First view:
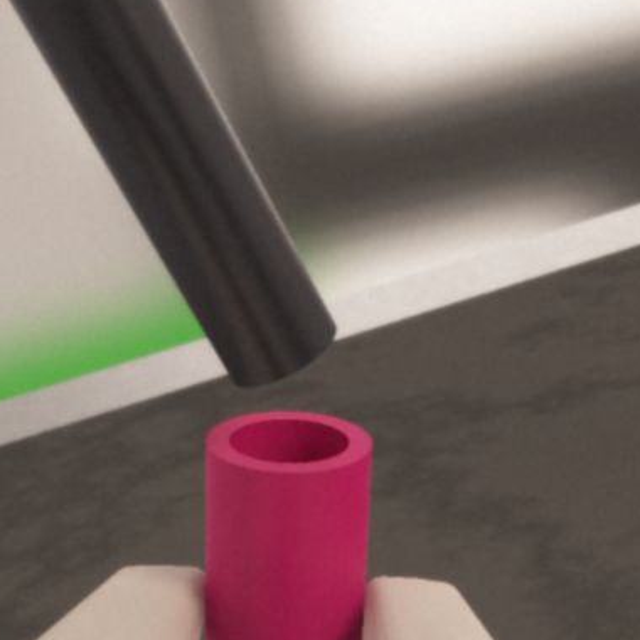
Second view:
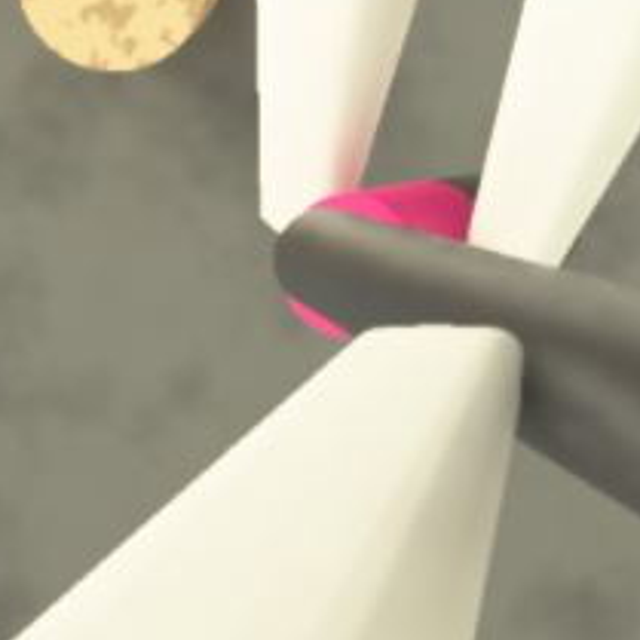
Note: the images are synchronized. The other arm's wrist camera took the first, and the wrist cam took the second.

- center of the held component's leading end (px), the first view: (284, 352)
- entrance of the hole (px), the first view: (289, 440)
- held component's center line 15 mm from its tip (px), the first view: (186, 178)
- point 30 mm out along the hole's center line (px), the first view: (298, 41)
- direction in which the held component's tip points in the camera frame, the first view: [0.44, 0.80, 0.40]
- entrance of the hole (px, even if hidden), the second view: (347, 265)
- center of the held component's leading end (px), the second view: (325, 258)
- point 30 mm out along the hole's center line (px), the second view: (208, 298)
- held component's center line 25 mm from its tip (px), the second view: (369, 277)
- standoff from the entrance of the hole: 7.6 mm
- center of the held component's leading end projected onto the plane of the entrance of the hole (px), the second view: (356, 251)
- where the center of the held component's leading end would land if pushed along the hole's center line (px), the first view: (282, 446)
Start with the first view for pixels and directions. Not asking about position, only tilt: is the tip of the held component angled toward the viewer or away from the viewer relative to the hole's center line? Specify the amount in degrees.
away, 7 deg
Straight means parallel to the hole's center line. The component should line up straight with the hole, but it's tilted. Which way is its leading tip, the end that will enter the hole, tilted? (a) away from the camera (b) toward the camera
a
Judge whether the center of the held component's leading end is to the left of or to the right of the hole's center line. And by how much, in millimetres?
left, 0.5 mm
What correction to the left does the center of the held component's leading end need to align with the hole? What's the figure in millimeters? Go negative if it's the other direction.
-0.5
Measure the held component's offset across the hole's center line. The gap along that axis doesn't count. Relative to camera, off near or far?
Near
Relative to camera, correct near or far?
Far
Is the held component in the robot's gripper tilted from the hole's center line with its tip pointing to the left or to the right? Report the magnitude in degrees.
right, 28 deg
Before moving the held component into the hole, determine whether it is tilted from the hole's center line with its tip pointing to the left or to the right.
right
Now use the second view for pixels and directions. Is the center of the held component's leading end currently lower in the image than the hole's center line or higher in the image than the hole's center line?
higher
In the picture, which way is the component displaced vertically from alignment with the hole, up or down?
Up
